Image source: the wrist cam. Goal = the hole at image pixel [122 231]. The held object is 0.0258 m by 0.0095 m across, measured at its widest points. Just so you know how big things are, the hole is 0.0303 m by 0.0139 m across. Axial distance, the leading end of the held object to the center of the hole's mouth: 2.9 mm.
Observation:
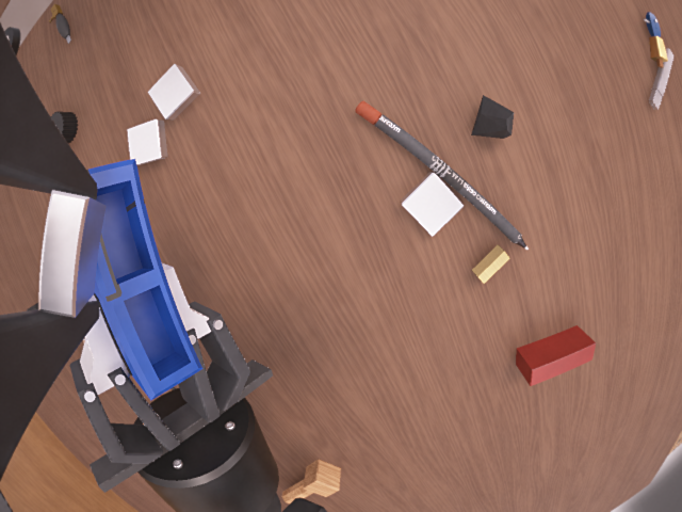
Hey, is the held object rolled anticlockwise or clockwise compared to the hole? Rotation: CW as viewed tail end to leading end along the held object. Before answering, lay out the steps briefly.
Across its leading end, its midline runs from (80, 288) to (91, 205)
Matched to the hole, that would run from (97, 286) to (74, 207)
So it's rolled about 27° clockwise
Final answer: clockwise

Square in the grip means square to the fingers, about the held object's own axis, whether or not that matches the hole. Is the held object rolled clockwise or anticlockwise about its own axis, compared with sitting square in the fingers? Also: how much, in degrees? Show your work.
Across its leading end, its midline runs from (80, 288) to (91, 205)
Square in the fingers, that would run from (87, 288) to (84, 205)
So it's rolled about 11° clockwise
Final answer: 11° clockwise

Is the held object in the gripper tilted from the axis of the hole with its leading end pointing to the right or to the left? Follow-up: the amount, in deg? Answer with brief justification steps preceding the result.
Leading end at (84, 247)
20 mm back along its center line: (67, 252)
If it were straight, that would be at (90, 244)
The difference has a component of 22.1 px to the left
At about 3.84 px/mm, that's 22.1 / 3.84 = 5.8 mm
Its tail end leans asin(5.8 / 20) = 17° that way, so its leading end points to the right
Final answer: 17° right

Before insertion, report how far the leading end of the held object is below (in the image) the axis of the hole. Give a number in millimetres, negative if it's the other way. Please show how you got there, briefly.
Leading end at (84, 247), hole at (122, 231)
Gap along the axis ≈ 2.9 mm
Pushed straight in, it lands at (84, 247)
Its miss has a component of 17.5 px toward the bottom of the picture
Scale that way ≈ 3.29 px/mm
Offset = 17.5 / 3.29 = 5.3 mm
Final answer: 5.3

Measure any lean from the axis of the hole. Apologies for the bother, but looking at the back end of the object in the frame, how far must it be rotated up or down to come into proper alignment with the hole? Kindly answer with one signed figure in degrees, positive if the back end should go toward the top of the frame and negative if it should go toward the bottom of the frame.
+5°

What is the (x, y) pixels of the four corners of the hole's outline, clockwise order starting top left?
(91, 190), (130, 180), (154, 269), (117, 284)

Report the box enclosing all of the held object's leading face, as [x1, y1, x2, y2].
[69, 203, 103, 290]

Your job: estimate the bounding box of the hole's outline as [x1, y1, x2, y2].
[91, 180, 154, 284]

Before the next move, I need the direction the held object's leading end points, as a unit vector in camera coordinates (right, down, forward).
[-0.57, -0.09, 0.81]

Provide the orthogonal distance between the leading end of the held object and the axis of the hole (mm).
13.8
